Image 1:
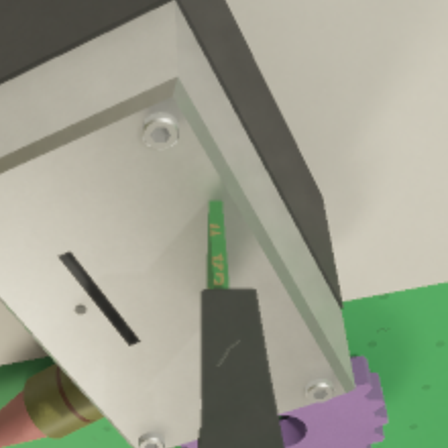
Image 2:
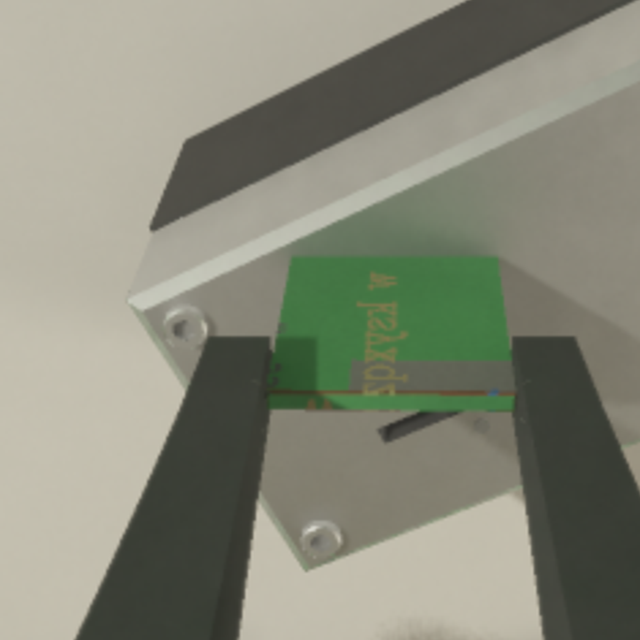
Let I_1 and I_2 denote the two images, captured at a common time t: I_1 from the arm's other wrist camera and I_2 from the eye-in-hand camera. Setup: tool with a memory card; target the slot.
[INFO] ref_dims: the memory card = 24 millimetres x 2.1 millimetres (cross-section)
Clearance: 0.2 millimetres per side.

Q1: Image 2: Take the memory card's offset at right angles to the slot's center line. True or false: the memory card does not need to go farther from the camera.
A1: False

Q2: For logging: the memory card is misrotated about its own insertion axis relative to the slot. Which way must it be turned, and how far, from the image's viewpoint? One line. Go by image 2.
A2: counterclockwise 26 degrees

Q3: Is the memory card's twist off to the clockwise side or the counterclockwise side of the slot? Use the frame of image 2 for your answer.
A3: clockwise

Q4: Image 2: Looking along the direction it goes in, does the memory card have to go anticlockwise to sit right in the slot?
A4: Yes

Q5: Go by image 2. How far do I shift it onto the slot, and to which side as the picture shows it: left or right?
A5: 8.1 mm to the right

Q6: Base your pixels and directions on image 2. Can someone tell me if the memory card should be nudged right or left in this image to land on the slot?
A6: It should be nudged right.
